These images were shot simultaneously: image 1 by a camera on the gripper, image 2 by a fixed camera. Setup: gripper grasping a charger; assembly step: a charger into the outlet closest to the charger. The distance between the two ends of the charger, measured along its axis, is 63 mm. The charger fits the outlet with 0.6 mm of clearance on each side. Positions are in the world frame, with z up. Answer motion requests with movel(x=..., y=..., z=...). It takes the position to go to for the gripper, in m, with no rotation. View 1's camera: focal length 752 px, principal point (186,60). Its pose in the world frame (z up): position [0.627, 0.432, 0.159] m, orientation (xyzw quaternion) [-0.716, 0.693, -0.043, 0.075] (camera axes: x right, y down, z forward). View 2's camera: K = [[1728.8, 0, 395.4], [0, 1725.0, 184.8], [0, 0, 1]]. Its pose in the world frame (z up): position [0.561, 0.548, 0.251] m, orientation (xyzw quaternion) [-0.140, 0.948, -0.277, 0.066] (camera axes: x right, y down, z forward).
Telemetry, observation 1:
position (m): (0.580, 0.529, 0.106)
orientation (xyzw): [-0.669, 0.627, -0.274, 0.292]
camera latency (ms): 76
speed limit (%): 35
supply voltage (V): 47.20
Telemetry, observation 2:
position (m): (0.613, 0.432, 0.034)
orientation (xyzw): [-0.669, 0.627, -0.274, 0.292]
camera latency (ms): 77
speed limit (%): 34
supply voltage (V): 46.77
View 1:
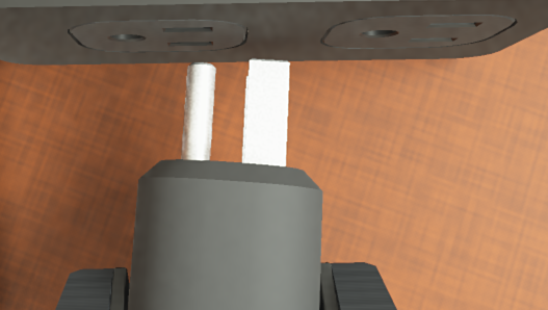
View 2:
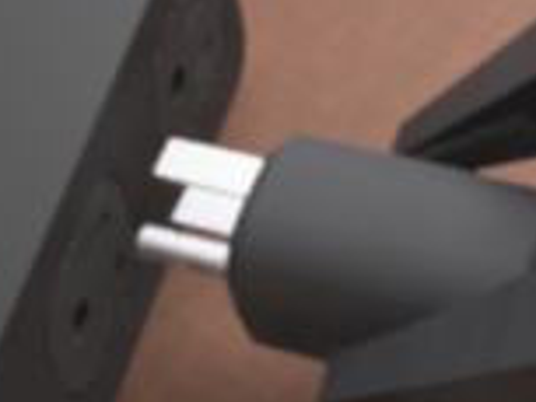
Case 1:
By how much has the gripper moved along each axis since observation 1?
(0.033, -0.097, -0.072)
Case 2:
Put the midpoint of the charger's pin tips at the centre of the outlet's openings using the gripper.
movel(x=0.618, y=0.445, z=0.030)
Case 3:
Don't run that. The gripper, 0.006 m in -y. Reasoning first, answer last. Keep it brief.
Now at (0.613, 0.432, 0.034)
Move by (0.000, -0.006, 0.000)
x: 0.613 + 0.000 = 0.613
y: 0.432 - 0.006 = 0.426
z: 0.034 + 0.000 = 0.034
=> movel(x=0.613, y=0.426, z=0.034)
